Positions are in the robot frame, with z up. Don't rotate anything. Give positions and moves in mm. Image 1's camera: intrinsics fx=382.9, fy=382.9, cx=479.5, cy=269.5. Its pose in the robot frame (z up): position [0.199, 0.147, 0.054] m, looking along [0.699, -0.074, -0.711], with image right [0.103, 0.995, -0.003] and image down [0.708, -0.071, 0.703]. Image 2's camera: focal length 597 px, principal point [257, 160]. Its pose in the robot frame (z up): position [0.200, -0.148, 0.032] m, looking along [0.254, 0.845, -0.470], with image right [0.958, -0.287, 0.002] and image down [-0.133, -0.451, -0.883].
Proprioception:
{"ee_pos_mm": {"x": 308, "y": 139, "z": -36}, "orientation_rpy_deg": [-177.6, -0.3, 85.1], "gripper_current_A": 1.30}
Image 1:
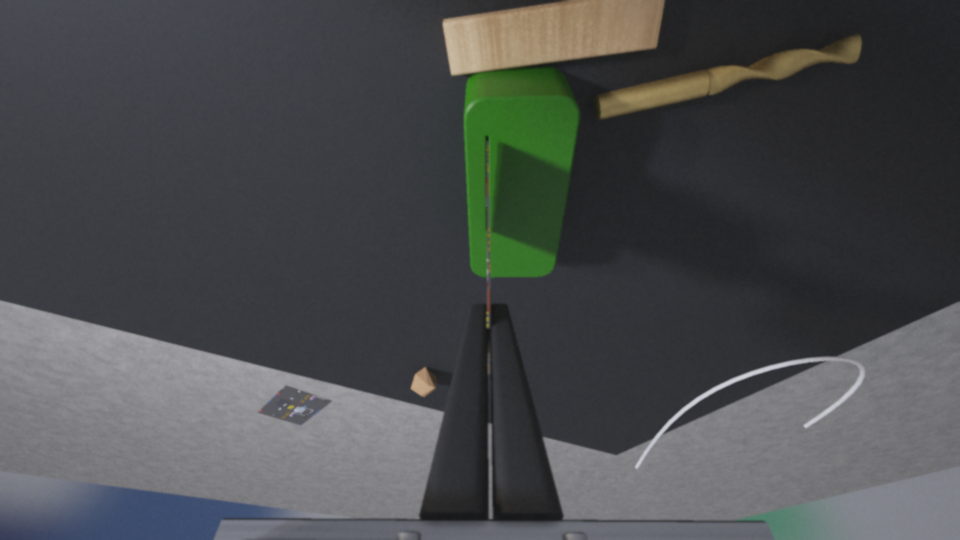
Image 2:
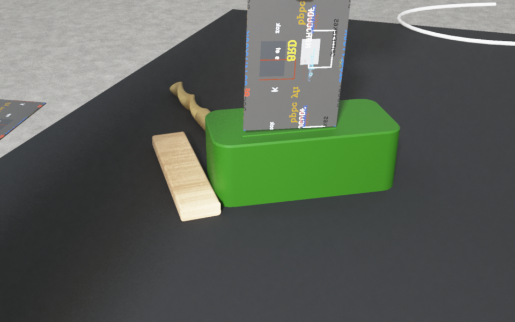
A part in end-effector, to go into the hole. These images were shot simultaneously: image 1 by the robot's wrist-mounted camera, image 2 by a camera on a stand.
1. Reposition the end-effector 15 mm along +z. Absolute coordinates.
{"x": 308, "y": 139, "z": -21}
